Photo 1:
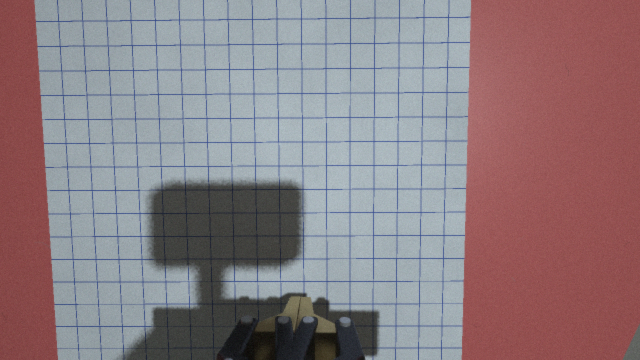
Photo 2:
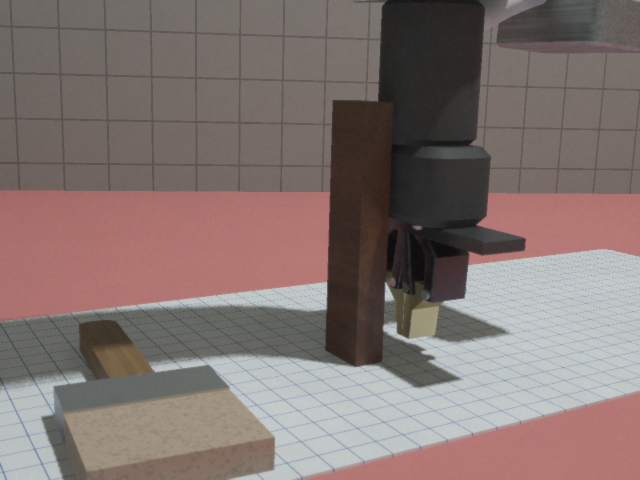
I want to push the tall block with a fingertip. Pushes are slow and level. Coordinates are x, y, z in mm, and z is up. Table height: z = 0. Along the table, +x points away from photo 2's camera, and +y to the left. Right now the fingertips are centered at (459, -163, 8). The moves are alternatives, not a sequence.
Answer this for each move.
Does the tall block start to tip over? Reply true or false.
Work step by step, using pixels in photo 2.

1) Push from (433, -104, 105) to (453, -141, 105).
Center of mass: (357, 232)
Path: (298, 137) to (380, 136)
The push is 105 mm up, and the edge of the base is 8 mm past the center of mass.
Tipping takes table friction over about 0.1, and most tables have more.
Answer: true

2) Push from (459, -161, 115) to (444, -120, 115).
Center of mass: (357, 232)
Path: (422, 115) to (336, 114)
The push is 115 mm up, and the edge of the base is 8 mm past the center of mass.
Tipping takes table friction over about 0.1, and most tables have more.
Answer: true
